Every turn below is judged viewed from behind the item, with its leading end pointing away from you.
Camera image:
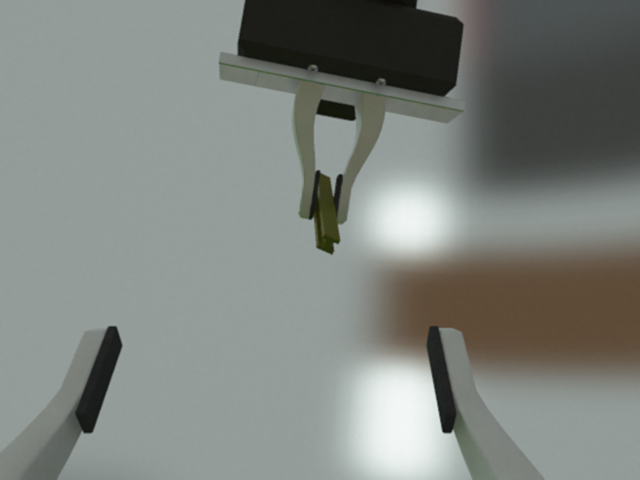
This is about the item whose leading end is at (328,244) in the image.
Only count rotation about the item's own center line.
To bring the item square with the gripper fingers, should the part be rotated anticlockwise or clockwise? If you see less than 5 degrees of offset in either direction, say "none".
Clockwise

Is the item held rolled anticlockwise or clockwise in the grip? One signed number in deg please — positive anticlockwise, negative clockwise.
16
